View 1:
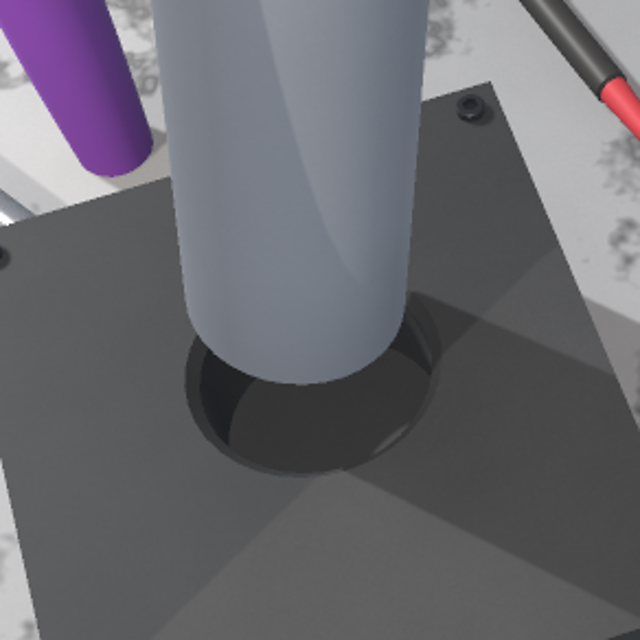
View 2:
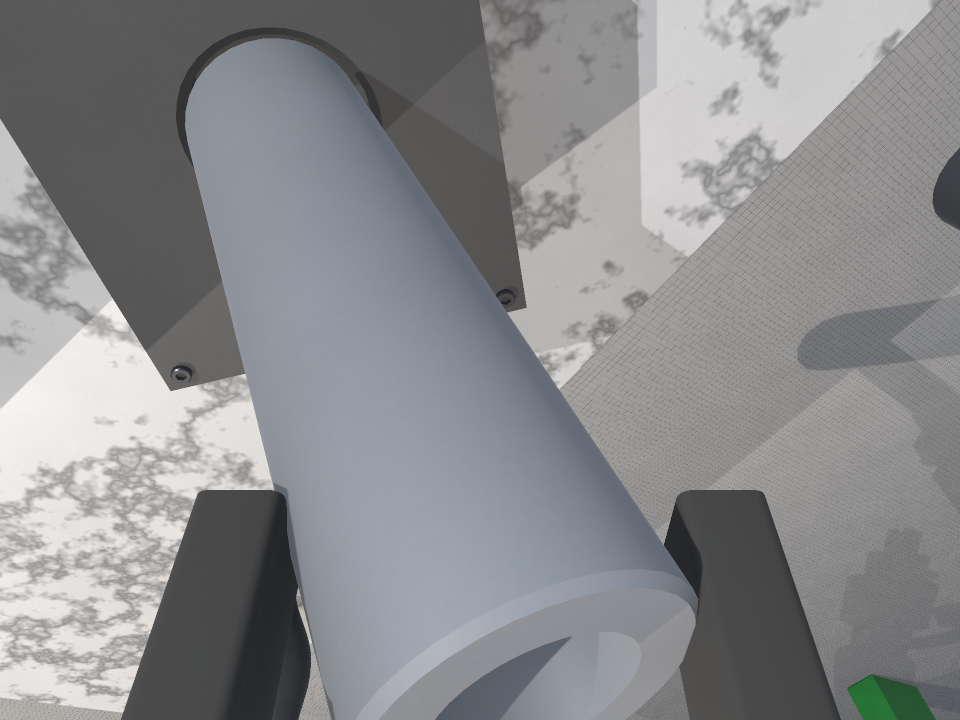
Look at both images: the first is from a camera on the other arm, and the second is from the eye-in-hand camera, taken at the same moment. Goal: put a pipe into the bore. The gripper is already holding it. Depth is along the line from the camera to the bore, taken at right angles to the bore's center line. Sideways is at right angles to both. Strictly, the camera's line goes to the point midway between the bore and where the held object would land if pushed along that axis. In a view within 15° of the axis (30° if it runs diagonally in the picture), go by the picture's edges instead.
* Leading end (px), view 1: (296, 295)
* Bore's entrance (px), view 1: (313, 365)
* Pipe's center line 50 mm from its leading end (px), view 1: (292, 59)
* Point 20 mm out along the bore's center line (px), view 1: (286, 292)
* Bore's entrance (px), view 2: (282, 130)
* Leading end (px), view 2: (277, 127)
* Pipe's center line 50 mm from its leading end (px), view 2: (335, 257)
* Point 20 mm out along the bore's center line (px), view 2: (280, 174)
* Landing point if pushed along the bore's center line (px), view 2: (278, 103)
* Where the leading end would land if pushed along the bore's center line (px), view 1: (311, 336)
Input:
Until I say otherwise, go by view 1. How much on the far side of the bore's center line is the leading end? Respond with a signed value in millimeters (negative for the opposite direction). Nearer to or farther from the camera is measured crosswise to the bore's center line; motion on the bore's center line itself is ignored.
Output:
5.8
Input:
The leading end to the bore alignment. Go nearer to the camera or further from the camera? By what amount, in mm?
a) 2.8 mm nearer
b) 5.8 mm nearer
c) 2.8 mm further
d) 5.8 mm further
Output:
b
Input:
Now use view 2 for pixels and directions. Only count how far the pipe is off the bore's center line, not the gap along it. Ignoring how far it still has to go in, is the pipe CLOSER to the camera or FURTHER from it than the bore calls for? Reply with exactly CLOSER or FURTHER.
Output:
CLOSER
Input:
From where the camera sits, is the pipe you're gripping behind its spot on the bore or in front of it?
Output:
In front
